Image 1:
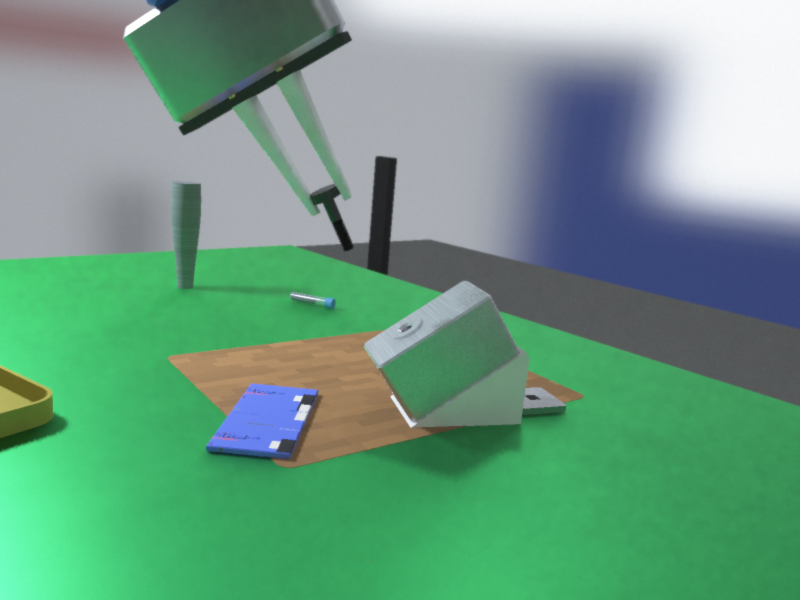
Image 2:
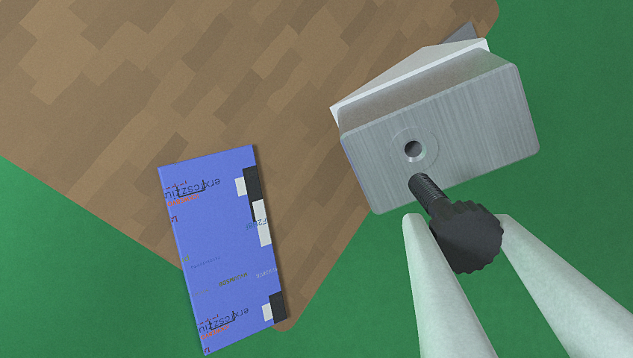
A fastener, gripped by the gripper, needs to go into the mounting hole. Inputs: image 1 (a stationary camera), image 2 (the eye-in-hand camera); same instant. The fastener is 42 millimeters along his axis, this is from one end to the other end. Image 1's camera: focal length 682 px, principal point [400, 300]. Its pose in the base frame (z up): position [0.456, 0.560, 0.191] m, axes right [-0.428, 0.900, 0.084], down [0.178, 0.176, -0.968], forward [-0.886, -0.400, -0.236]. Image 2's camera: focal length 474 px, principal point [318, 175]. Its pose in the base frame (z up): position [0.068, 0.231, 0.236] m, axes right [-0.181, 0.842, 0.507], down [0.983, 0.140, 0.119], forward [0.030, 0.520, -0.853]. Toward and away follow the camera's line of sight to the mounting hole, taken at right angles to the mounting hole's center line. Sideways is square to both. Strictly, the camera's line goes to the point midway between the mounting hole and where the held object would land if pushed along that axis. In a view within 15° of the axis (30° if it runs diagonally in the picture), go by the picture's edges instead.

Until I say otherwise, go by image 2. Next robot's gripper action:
Swing the fastener's back end 7.2 degrees left, pivoting on its tip. Shift the fastener 3.9 mm right and 14.9 mm away from the camera. Then slide it straight in.
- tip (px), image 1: [349, 249]
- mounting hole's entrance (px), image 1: [405, 327]
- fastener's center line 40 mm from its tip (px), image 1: [324, 192]
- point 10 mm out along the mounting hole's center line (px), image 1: [398, 315]
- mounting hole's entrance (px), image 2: [413, 150]
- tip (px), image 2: [418, 182]
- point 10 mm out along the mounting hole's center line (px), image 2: [417, 158]
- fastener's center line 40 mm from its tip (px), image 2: [465, 238]
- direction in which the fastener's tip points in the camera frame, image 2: [-0.11, -0.35, 0.93]
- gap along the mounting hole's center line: 62.1 mm
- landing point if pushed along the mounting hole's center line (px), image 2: [393, 127]
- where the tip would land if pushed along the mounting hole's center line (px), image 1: [393, 324]

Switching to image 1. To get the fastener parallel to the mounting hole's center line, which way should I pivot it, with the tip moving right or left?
right

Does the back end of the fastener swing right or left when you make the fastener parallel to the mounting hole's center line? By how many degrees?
left, 7.2 degrees
